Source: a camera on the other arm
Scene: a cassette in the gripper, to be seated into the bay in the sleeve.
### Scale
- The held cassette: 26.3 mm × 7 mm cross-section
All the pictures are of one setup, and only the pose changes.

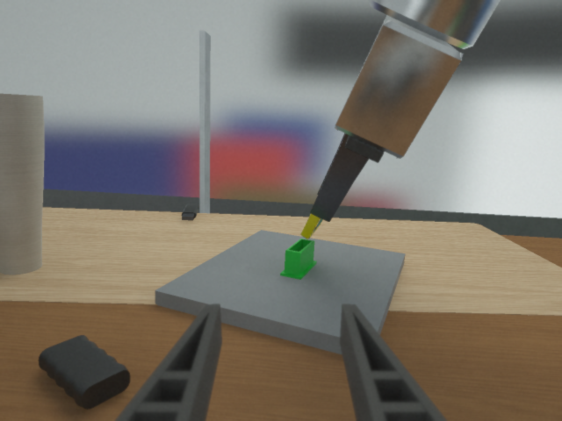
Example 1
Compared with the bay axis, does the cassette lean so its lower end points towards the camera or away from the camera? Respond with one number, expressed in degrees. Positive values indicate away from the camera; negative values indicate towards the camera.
+18
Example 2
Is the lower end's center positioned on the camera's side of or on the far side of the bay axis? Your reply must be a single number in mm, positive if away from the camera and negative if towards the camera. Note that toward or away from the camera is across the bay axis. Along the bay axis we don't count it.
+14.7
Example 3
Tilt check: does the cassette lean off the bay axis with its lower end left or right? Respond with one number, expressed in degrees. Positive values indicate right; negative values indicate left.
-20
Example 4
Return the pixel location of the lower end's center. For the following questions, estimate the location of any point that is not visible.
(310, 230)
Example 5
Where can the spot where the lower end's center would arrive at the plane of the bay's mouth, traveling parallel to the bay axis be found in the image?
(309, 239)

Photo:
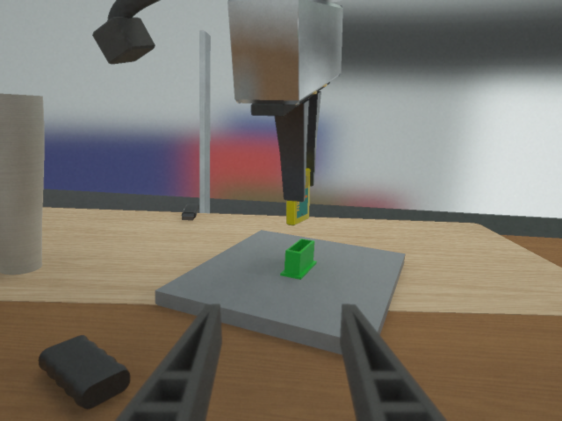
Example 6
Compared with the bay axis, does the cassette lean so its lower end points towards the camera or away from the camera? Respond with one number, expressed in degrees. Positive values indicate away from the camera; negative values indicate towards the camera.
-2
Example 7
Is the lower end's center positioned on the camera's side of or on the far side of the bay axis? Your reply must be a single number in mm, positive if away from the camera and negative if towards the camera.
+20.7
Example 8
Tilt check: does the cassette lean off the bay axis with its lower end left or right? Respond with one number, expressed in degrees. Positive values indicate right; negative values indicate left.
+2
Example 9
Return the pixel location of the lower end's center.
(297, 222)
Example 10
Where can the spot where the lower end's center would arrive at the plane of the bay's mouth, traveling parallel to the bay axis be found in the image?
(297, 236)

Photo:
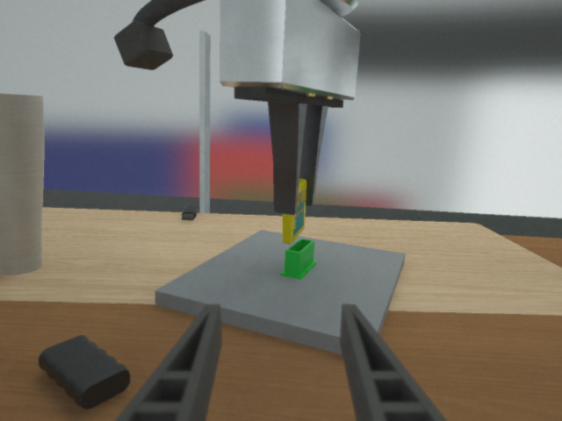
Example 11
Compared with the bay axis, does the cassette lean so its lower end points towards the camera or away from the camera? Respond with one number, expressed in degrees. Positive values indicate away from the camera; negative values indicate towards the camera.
+11
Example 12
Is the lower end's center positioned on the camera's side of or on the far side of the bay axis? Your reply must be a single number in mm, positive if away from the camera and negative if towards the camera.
+3.8
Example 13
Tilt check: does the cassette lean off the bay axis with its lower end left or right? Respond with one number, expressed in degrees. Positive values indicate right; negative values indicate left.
+1
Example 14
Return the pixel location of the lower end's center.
(293, 236)
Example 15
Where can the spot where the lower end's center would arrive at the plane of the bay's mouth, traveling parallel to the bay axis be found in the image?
(293, 243)

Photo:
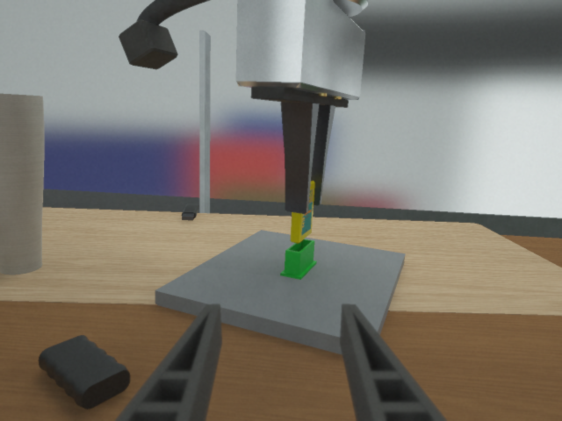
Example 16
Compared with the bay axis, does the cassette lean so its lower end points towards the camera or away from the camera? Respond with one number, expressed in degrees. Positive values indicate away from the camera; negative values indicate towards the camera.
0
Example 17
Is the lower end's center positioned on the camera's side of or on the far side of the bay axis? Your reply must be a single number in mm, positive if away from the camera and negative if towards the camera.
0.0
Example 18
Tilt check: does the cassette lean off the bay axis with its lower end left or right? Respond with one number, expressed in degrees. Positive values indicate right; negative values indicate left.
0
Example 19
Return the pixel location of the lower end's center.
(301, 238)
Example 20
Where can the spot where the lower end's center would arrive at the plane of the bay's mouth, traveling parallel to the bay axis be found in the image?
(300, 245)

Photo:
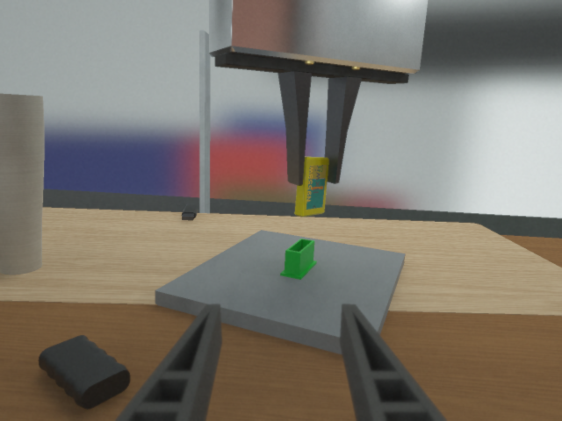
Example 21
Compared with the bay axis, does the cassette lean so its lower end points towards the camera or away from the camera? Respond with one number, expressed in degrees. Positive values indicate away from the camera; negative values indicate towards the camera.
-4
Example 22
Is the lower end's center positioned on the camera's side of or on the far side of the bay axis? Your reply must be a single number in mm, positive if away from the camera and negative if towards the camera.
-1.5
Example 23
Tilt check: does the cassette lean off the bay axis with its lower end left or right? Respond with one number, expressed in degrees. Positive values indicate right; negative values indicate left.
-1
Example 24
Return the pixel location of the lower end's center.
(309, 214)
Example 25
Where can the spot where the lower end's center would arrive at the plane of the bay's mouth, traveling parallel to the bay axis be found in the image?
(307, 246)
